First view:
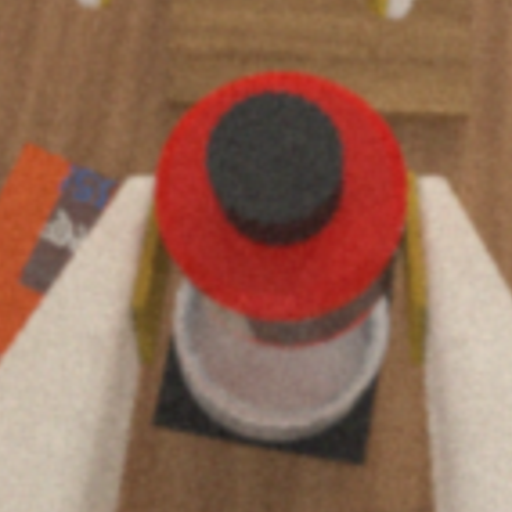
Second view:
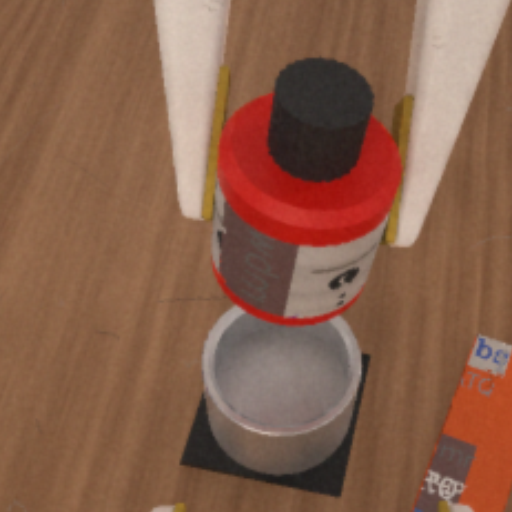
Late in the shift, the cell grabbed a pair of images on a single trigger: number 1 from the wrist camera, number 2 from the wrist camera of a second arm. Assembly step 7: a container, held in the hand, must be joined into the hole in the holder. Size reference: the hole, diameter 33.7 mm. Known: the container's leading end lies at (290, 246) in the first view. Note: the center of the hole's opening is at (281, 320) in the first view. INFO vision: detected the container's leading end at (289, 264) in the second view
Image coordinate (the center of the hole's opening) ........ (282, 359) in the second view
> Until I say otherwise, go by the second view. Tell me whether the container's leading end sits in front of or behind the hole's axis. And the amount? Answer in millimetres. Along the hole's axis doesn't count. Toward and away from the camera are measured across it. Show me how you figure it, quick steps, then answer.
Leading end at (289, 264), hole at (282, 359)
Gap along the axis ≈ 45.0 mm
Pushed straight in, it lands at (284, 367)
Its miss has a component of 7.6 px toward the viewer
Scale that way ≈ 3.65 px/mm
Offset = 7.6 / 3.65 = 2.1 mm
Answer: In front, 2.1 mm

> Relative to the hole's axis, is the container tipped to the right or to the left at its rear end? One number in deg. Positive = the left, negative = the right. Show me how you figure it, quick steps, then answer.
Leading end at (289, 264)
30 mm back along its center line: (310, 160)
If it were straight, that would be at (294, 163)
The difference has a component of 16.5 px to the right
At about 5.98 px/mm, that's 16.5 / 5.98 = 2.8 mm
Its rear end leans asin(2.8 / 30) = 5° that way, so its leading end points to the left
Answer: -5

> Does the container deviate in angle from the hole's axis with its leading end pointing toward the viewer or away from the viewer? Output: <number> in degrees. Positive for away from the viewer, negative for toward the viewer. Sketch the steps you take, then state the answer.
Leading end at (289, 264)
30 mm back along its center line: (310, 160)
If it were straight, that would be at (294, 163)
The difference has a component of 5.1 px away from the viewer
At about 4.6 px/mm, that's 5.1 / 4.6 = 1.1 mm
Its rear end leans asin(1.1 / 30) = 2° that way, so its leading end points toward the viewer
Answer: -2
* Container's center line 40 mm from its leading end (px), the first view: (276, 169)
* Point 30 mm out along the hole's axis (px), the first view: (290, 283)
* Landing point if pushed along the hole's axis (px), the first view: (278, 309)

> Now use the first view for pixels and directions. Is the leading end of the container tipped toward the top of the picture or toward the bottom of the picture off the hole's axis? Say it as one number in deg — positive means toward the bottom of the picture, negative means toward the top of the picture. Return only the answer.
-2
